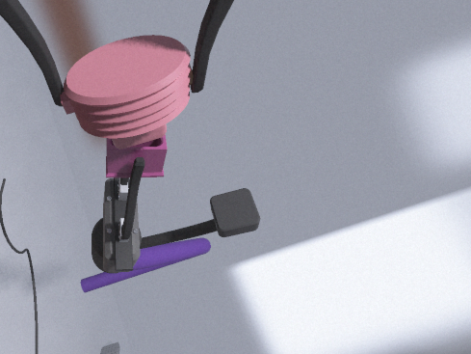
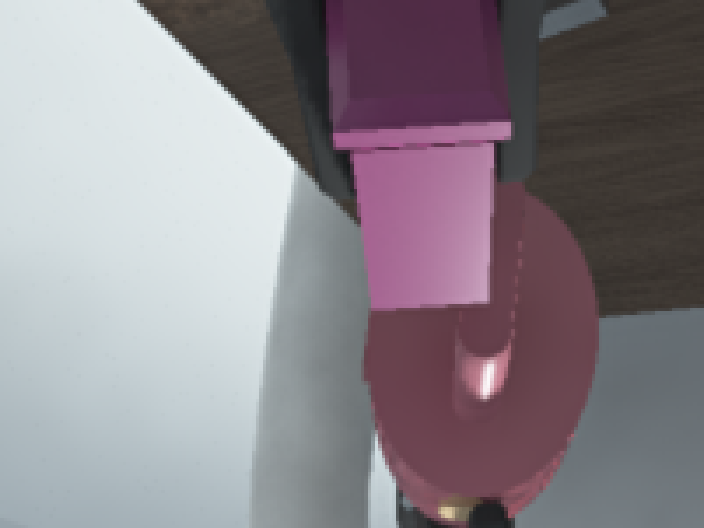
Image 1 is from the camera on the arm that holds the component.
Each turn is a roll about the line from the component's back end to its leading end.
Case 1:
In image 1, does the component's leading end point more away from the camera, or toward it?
Away
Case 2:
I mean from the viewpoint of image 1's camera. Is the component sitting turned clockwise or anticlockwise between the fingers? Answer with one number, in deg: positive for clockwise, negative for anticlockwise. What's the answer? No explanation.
-9.0
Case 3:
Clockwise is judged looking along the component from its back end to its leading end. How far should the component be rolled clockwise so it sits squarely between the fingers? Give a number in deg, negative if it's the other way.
+9.0
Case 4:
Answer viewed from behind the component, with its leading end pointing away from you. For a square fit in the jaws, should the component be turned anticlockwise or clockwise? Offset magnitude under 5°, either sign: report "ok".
Clockwise
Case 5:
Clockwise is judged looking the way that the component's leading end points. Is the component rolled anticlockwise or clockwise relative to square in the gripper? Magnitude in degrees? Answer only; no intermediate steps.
Anticlockwise, 9.0°
